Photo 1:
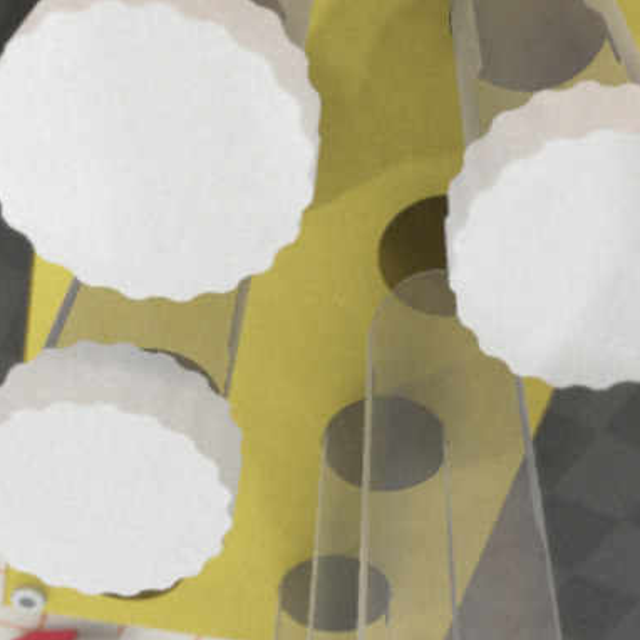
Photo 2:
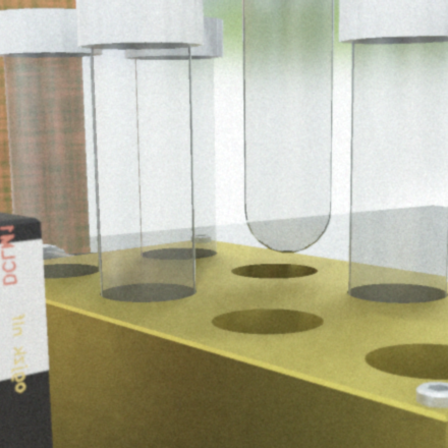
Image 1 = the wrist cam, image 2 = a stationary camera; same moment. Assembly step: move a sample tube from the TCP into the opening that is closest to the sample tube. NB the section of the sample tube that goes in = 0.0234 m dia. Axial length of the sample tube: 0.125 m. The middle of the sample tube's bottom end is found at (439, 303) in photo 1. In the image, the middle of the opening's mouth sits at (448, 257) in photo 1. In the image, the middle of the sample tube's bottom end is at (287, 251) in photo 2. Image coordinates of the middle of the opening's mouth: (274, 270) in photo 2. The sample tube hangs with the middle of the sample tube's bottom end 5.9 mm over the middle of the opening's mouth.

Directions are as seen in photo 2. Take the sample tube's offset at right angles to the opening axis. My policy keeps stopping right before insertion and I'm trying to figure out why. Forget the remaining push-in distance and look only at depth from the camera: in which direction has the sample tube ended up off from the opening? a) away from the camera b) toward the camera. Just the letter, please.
b

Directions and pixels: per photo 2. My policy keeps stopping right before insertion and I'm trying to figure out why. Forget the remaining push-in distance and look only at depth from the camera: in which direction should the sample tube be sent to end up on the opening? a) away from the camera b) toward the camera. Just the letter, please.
a

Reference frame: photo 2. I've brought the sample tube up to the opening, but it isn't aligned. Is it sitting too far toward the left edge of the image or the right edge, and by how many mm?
The right edge, 3.6 mm

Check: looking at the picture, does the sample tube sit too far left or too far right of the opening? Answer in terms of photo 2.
Too far right
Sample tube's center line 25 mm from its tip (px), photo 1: (445, 397)
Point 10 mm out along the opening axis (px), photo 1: (451, 290)
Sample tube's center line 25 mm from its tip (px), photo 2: (287, 158)
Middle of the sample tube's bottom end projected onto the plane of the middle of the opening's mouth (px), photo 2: (287, 273)
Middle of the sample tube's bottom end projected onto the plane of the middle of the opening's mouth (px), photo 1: (438, 283)
